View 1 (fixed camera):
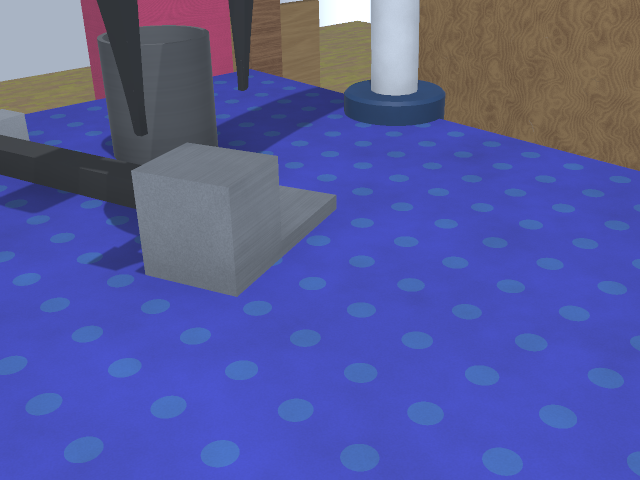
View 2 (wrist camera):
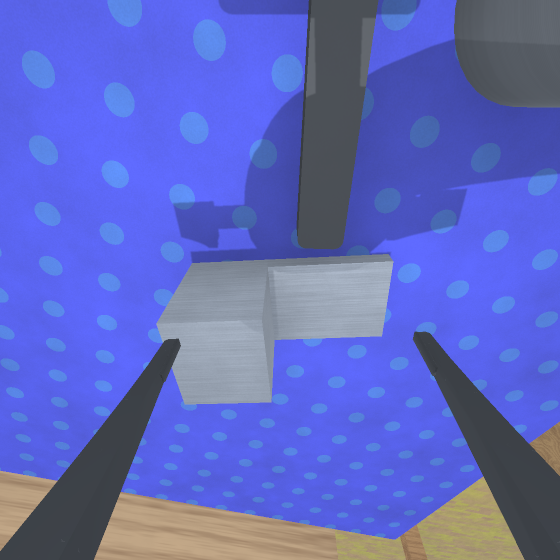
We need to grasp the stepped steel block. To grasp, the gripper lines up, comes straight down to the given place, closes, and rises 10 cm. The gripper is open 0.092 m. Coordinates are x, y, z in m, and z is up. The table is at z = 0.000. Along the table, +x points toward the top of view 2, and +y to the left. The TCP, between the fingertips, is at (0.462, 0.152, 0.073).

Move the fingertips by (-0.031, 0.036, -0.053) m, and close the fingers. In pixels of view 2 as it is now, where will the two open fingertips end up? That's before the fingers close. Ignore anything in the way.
(157, 318) and (308, 314)

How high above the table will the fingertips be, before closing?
0.019 m

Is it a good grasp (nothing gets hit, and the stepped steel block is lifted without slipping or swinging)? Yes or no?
Yes

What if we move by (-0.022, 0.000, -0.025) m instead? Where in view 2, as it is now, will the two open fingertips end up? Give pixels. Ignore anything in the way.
(202, 339) and (384, 334)

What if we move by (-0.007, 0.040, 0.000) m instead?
(87, 354) and (308, 348)

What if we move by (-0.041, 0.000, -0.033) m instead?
(210, 355) and (373, 351)

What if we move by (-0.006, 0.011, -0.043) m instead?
(185, 294) and (358, 288)

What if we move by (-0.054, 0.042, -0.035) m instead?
(144, 368) and (297, 364)

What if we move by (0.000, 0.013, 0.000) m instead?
(149, 341) and (380, 334)
